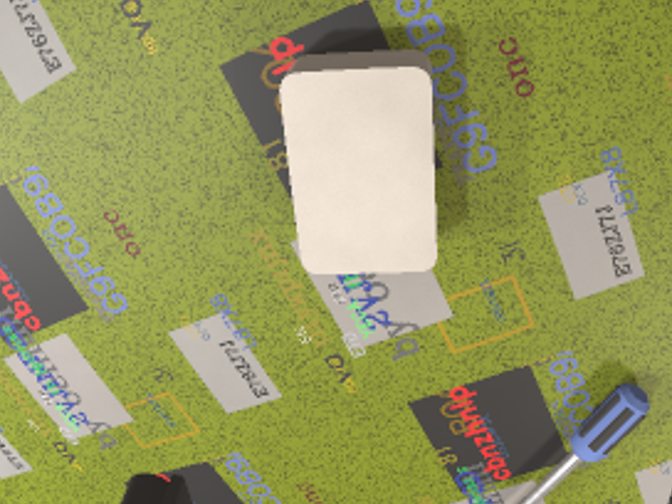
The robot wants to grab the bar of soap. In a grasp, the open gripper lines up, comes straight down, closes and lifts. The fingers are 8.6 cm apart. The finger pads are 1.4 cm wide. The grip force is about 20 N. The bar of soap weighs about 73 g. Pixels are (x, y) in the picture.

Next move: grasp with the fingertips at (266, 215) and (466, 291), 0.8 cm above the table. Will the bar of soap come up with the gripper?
No.
